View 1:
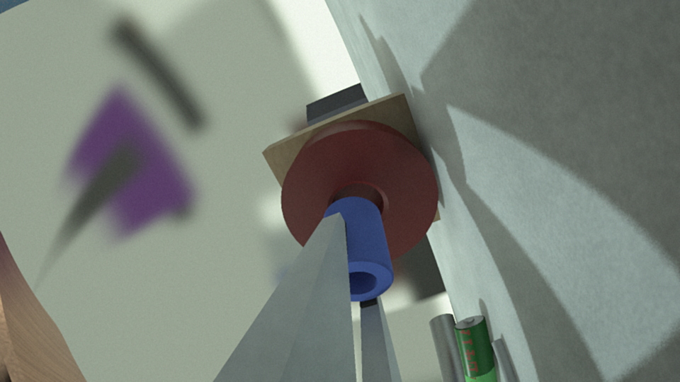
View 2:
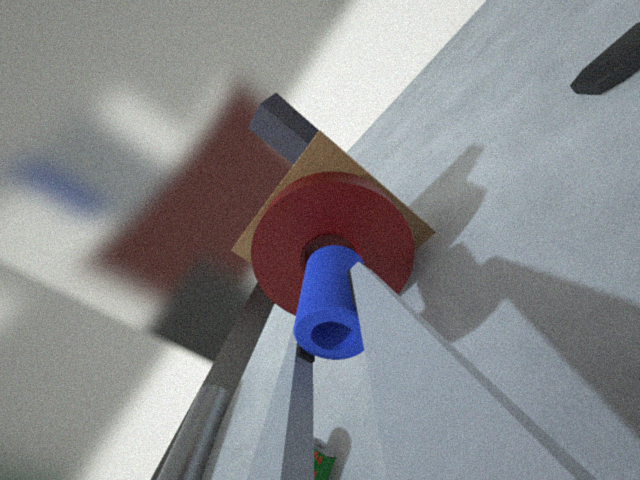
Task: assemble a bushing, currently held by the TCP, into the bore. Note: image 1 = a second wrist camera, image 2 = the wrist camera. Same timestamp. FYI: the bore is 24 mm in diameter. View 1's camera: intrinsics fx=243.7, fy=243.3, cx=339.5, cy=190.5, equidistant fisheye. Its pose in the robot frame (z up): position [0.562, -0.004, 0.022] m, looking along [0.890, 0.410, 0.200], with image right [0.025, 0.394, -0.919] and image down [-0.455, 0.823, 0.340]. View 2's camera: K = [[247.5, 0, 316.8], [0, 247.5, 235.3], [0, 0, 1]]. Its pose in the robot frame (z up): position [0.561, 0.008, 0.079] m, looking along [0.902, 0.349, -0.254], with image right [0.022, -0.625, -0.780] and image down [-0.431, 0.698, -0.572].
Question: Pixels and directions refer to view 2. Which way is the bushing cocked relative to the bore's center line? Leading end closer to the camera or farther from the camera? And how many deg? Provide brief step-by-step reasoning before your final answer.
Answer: If it were straight, the bushing would be seen about 33° from end-on
It's seen about 38° from end-on
Its rear end leans 38 - 33 = 5° farther from the camera, so its leading end points closer to the camera
Answer: closer, 5°

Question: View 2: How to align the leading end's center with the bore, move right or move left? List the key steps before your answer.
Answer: Leading end at x=335, y=270, bore at x=330, y=260
Gap along the axis ≈ 13.7 mm
Pushed straight in, it lands at x=333, y=252
Its miss has a component of 3.5 px right
Scale that way ≈ 2.25 px/mm
Offset = 3.5 / 2.25 = 1.6 mm
Answer: left

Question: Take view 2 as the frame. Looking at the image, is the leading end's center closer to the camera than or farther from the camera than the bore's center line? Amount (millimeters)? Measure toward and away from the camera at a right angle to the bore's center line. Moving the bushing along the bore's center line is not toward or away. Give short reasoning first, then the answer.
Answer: View 2: leading end at x=335, y=270, bore at x=330, y=260
View 1: leading end at x=352, y=220, bore at x=358, y=209
Let g be the gap along the axis, d the offset away from view 2's camera, and s the offset to the right in view 2
s ≈ 1.5 mm
In view 2 it looks 3.7 mm out along the axis: 0.52 g + 0.85 d - 0.01 s = 3.7
In view 1 it looks -2.7 mm across the axis (right is positive): 0.87 d + 0.49 s = -2.7
Solving: g = 13.6 mm, d = -3.9 mm
Answer: closer, 3.9 mm
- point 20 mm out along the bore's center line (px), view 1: x=360, y=236
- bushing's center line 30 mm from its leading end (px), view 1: x=357, y=282
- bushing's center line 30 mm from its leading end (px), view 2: x=332, y=334
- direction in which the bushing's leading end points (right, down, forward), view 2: [0.09, -0.50, 0.86]
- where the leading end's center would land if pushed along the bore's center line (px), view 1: x=351, y=203
